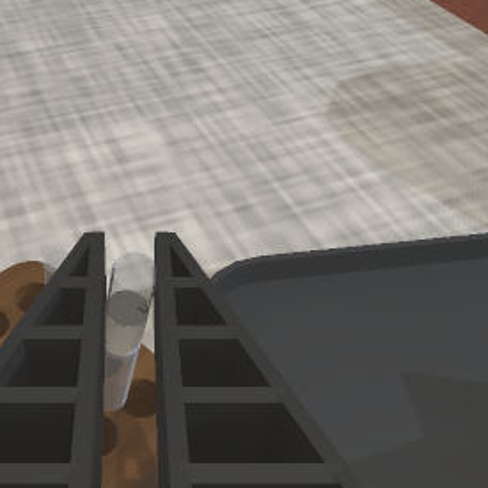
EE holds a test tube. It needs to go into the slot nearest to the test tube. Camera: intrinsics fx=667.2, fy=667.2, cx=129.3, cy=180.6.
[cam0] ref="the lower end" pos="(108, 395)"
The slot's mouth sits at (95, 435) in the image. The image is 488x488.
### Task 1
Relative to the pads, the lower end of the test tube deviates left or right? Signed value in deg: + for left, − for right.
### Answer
7
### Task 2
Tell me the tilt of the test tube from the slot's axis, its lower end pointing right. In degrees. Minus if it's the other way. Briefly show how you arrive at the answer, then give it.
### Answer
Lower end at (108, 395)
30 mm back along its center line: (123, 325)
If it were straight, that would be at (105, 308)
The difference has a component of 17.0 px right
At about 5.18 px/mm, that's 17.0 / 5.18 = 3.3 mm
Its top leans asin(3.3 / 30) = 6° that way, so its lower end points left
So: -6
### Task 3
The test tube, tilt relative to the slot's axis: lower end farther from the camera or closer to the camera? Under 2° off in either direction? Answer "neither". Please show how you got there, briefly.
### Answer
If it were straight, the test tube would be seen about 33° from end-on
It's seen about 26° from end-on
Its top leans 33 - 26 = 7° closer to the camera, so its lower end points farther from the camera
So: farther
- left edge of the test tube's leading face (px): (92, 396)
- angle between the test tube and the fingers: 82°
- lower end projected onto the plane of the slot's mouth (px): (110, 435)
